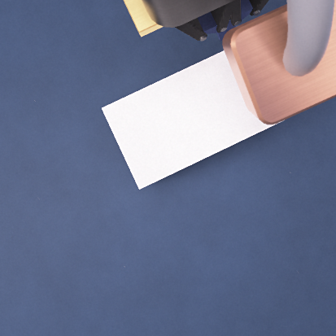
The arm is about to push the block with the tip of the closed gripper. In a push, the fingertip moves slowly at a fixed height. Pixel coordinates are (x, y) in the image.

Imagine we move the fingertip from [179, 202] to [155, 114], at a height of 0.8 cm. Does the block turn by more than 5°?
Yes
